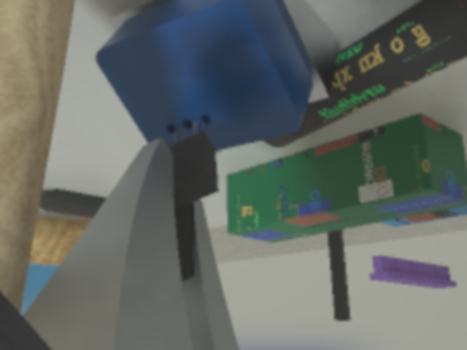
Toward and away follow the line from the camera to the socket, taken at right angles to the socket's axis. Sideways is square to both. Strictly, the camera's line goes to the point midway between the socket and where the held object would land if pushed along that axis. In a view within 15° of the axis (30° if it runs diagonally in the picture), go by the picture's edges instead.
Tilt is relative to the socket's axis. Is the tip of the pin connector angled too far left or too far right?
Too far left

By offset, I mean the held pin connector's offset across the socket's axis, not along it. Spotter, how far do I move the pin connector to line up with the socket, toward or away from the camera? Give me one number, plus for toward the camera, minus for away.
+1.9 mm

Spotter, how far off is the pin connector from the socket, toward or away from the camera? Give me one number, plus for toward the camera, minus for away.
-1.9 mm

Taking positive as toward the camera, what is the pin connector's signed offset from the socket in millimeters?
-1.9 mm

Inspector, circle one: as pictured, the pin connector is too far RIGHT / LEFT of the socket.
Left

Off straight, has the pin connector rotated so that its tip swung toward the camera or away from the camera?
Away from the camera
